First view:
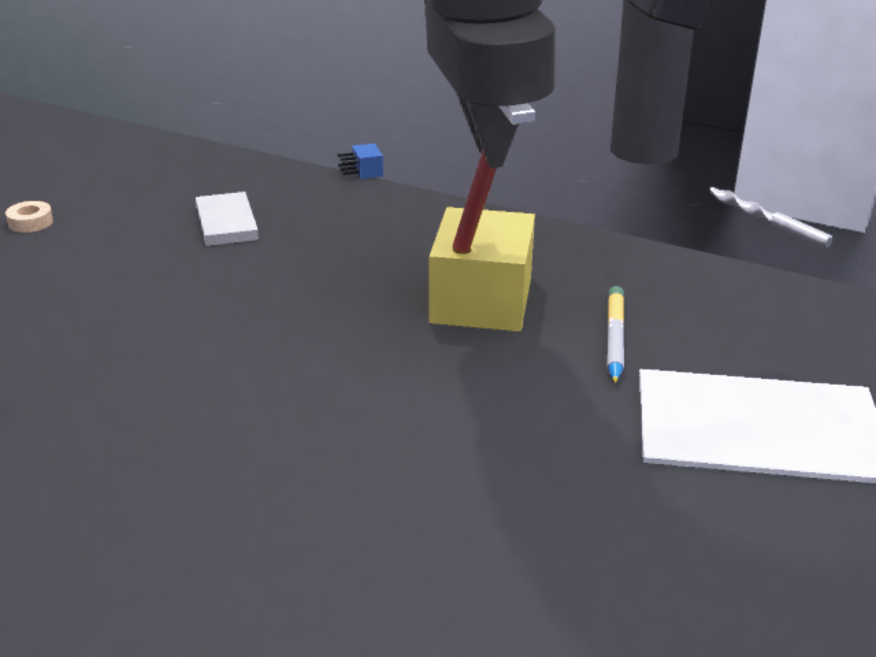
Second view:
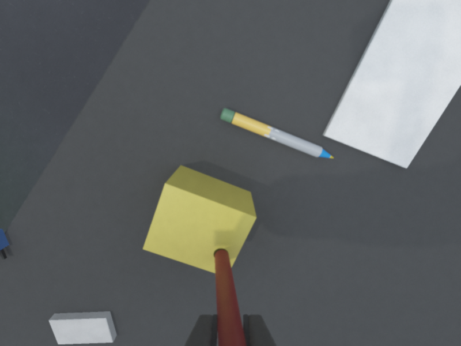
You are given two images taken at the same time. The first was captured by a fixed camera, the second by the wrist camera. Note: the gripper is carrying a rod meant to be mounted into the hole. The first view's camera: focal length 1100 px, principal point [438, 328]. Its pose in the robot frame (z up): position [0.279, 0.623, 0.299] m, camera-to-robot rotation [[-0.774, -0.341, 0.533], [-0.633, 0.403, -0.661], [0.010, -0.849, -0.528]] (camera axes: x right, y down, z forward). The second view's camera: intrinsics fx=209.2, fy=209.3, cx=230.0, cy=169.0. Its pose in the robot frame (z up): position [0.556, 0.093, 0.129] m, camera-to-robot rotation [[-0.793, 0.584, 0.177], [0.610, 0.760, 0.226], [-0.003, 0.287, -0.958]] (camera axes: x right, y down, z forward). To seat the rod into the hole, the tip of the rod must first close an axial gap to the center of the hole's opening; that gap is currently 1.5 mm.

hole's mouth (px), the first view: [462, 249]
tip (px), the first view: [461, 247]
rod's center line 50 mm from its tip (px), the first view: [485, 172]
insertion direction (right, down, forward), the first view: [-0.01, 0.85, 0.53]
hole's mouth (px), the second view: [221, 254]
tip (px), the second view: [221, 256]
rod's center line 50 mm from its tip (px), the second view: [227, 304]
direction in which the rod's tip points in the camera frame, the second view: [-0.10, -0.06, 0.99]
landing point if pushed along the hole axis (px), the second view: [221, 255]
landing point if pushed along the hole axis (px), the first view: [461, 250]
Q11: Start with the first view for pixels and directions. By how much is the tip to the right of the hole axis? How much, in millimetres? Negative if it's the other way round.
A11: -0.6
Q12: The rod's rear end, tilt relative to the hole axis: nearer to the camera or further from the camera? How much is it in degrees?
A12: nearer, 2°
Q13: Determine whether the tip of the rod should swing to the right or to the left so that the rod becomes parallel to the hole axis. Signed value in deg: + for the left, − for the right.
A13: -14
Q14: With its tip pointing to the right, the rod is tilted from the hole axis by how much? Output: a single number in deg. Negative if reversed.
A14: -14
